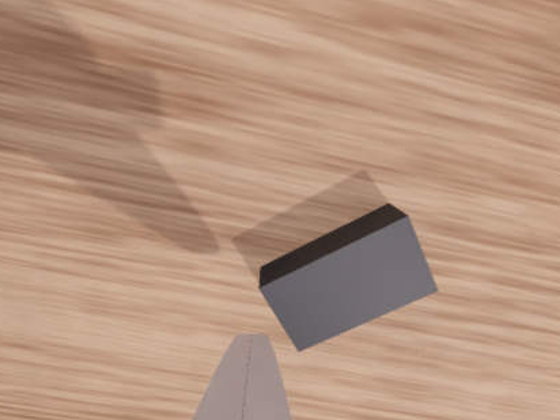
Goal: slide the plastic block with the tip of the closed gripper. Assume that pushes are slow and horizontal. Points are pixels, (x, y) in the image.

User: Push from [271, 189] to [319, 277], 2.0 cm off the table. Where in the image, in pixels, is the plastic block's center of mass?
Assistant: [343, 278]

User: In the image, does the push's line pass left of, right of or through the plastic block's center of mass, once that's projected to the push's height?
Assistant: Left of it

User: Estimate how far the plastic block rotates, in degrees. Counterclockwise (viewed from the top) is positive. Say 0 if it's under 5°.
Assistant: 10
